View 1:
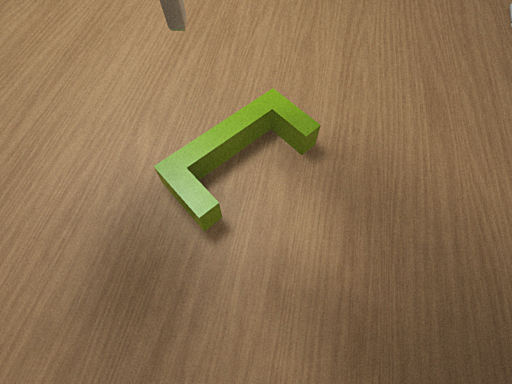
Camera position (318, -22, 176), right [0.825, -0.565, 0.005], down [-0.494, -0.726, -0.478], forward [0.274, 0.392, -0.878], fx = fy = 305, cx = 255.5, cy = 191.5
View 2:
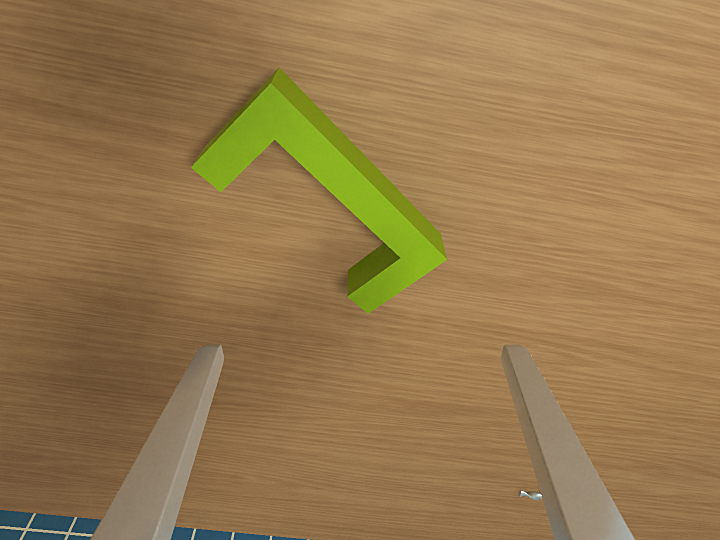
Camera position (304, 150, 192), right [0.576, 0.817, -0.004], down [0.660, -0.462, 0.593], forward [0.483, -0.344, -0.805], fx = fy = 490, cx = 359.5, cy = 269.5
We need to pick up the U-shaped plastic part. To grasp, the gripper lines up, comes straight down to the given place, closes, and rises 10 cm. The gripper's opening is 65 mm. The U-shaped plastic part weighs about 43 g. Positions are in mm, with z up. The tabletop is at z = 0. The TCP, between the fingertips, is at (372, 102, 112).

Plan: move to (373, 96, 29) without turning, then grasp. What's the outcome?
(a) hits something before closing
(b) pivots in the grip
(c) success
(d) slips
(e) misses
e
